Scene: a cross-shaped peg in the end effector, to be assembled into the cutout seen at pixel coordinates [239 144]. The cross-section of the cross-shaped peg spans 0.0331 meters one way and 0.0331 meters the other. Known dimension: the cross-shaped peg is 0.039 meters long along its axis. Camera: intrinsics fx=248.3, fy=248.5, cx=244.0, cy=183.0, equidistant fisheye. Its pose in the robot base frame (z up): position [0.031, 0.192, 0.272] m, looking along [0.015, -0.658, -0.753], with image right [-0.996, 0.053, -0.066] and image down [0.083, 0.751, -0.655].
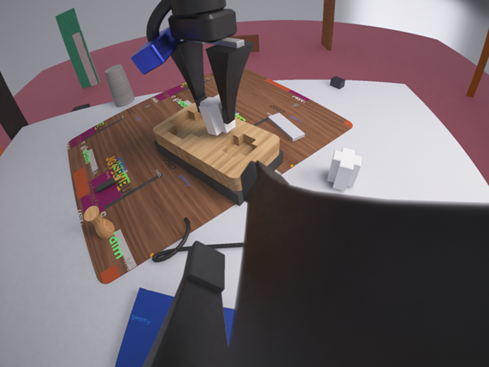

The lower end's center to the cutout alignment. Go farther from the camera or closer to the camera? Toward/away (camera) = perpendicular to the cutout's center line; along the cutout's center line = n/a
closer
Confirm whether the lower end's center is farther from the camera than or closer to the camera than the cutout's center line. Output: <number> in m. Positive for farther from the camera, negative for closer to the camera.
+0.0302
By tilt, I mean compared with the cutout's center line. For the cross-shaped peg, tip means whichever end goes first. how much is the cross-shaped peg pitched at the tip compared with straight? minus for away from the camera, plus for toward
+10°
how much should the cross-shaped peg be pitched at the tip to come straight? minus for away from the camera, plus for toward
-10°
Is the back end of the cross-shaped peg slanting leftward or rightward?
It slants leftward.
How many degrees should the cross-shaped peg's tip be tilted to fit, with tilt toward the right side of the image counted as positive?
-9°
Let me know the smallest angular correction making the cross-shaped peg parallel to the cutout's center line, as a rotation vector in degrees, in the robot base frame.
[-9, -10, 0]
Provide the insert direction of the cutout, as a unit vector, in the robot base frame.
[0.00, 0.00, -1.00]
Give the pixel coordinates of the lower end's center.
(222, 128)
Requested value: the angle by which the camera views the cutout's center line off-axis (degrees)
50
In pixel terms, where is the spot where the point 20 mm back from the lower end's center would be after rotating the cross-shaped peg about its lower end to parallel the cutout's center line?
(220, 114)
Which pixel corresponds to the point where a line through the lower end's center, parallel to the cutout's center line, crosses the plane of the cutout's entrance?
(222, 131)
